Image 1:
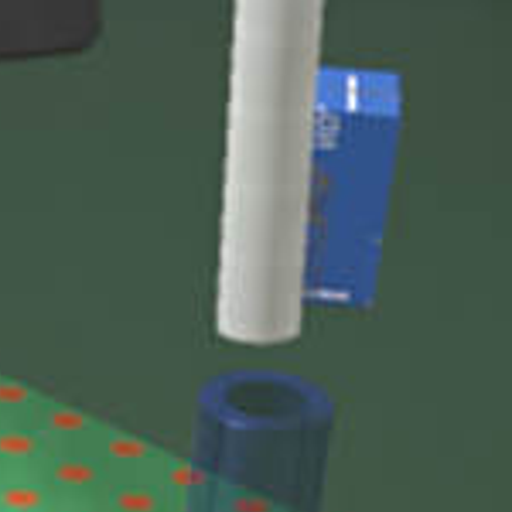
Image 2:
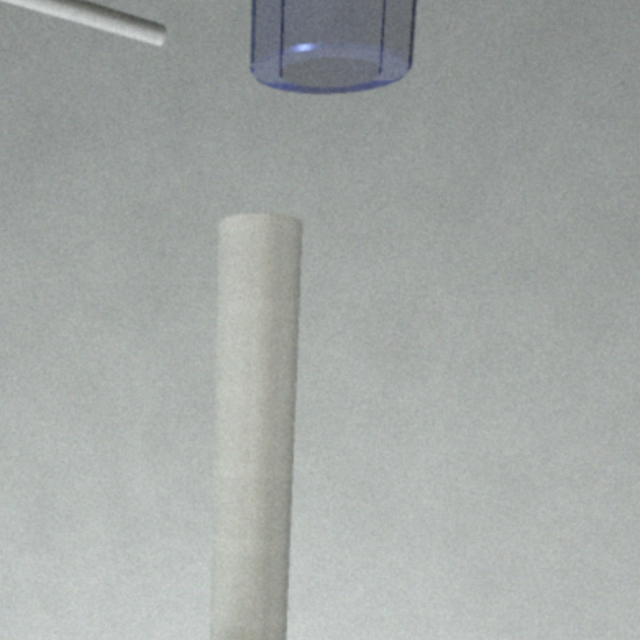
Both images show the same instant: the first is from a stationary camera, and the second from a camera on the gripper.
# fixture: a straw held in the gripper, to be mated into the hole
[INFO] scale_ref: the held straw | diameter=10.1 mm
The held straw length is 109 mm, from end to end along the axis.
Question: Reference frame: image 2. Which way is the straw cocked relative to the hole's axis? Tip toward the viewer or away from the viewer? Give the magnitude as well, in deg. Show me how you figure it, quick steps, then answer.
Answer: If it were straight, the straw would be seen about 84° from end-on
It's seen about 78° from end-on
Its rear end leans 84 - 78 = 6° toward the viewer, so its tip points away from the viewer
Answer: 6° away
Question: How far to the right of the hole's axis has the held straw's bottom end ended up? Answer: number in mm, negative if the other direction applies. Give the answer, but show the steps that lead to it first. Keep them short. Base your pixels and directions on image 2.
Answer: Tip at (260, 223), hole at (330, 73)
Gap along the axis ≈ 14.6 mm
Pushed straight in, it lands at (264, 89)
Its miss has a component of 64.7 px to the left
Scale that way ≈ 8.92 px/mm
Offset = 64.7 / 8.92 = 7.3 mm
Answer: -7.3
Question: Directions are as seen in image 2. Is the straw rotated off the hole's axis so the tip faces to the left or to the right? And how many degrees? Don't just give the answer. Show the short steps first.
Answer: Tip at (260, 223)
30 mm back along its center line: (253, 469)
If it were straight, that would be at (253, 466)
The difference has a component of 0.2 px to the right
At about 7.73 px/mm, that's 0.2 / 7.73 = 0.0 mm
Its rear end leans asin(0.0 / 30) = 0° that way
Answer: 0°
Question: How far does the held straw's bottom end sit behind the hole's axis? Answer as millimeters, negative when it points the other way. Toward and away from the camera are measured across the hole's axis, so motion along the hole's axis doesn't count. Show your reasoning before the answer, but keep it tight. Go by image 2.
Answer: Image 2: tip at (260, 223), hole at (330, 73)
Image 1: tip at (258, 328), hole at (266, 399)
Let g be the gap along the axis, d the offset away from image 2's camera, and s the offset to the right in image 2
s ≈ -7.3 mm
In image 2 it looks 15.6 mm out along the axis: 0.97 g + 0.26 d + 0.01 s = 15.6
In image 1 it looks 8.9 mm out along the axis: 0.89 g - 0.36 d + 0.27 s = 8.9
Solving: g = 14.6 mm, d = 5.9 mm
Answer: 5.9
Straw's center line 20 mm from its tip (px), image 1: (267, 178)
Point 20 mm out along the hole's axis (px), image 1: (284, 261)
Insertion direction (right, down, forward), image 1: [-0.01, 0.85, 0.52]
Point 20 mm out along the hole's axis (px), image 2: (320, 267)
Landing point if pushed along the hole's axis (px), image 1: (245, 428)
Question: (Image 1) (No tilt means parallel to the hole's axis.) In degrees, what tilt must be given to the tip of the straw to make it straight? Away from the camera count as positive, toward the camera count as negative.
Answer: +5°
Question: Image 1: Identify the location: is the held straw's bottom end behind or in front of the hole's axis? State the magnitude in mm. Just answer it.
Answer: 9.2 mm in front
